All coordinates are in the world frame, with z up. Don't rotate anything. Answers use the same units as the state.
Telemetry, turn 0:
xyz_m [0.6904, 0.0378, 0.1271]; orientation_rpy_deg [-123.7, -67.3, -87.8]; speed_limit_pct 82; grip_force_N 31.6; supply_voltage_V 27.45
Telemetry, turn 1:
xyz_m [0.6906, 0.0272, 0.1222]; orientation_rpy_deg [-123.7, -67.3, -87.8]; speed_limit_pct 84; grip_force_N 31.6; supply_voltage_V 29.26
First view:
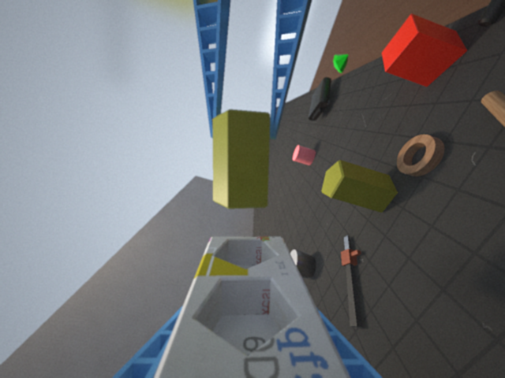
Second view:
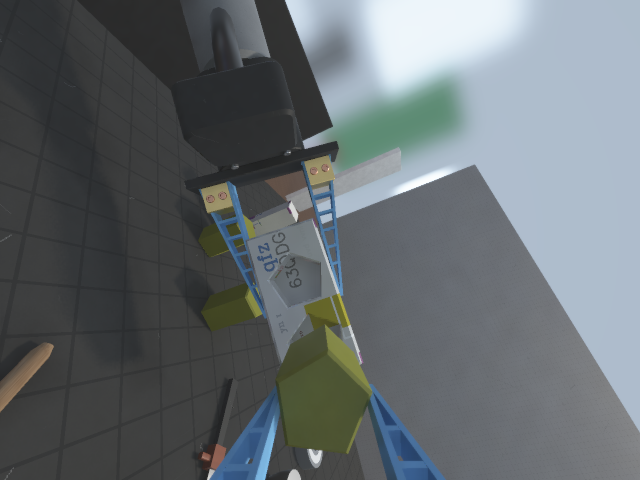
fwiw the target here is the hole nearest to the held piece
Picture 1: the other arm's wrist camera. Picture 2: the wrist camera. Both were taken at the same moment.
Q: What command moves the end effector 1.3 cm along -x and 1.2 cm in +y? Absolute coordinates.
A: [0.6776, 0.0392, 0.1222]
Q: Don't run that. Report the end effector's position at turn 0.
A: [0.6904, 0.0378, 0.1271]
